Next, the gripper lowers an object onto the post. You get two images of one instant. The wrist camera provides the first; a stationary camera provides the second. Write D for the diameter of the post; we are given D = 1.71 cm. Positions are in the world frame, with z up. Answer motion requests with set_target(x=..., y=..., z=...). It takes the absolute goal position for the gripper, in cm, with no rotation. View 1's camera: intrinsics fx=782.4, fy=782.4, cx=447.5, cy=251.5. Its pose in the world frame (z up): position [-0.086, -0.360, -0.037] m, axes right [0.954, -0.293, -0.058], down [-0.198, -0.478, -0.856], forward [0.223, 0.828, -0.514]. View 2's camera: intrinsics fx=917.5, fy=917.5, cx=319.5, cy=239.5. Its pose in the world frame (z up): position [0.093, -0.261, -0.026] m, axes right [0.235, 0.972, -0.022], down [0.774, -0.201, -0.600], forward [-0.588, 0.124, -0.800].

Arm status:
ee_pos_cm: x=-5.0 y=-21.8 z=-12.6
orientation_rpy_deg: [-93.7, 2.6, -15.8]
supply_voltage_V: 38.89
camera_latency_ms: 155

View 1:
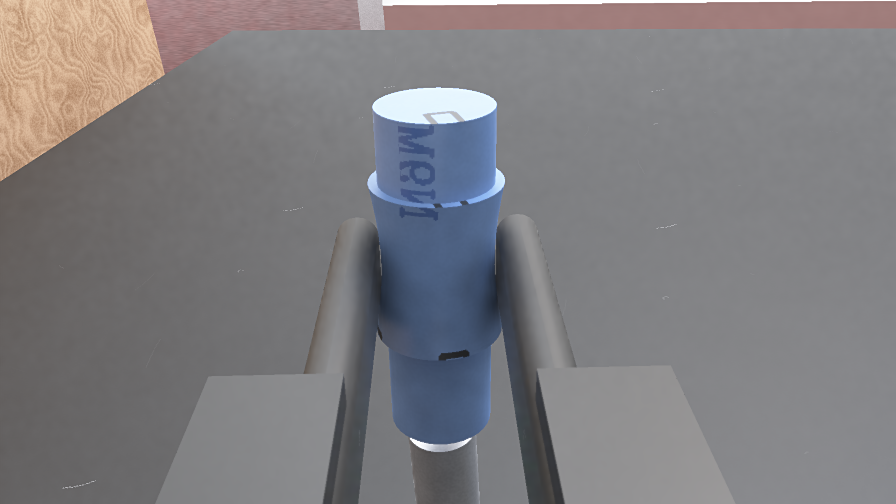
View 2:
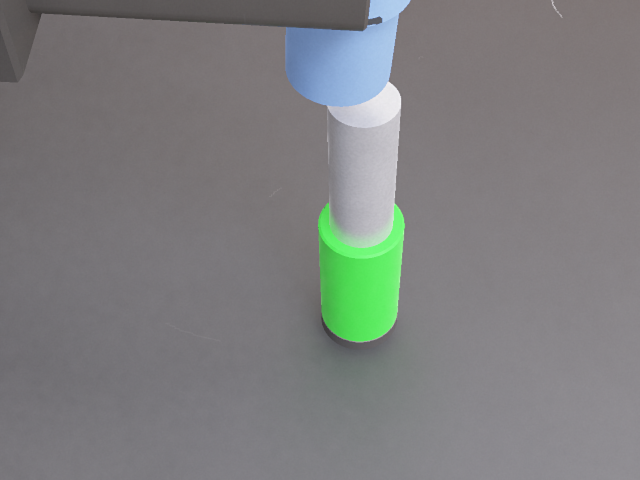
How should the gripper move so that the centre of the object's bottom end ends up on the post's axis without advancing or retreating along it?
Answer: set_target(x=-4.9, y=-21.2, z=-12.6)

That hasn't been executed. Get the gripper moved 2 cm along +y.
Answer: set_target(x=-5.0, y=-19.8, z=-12.6)
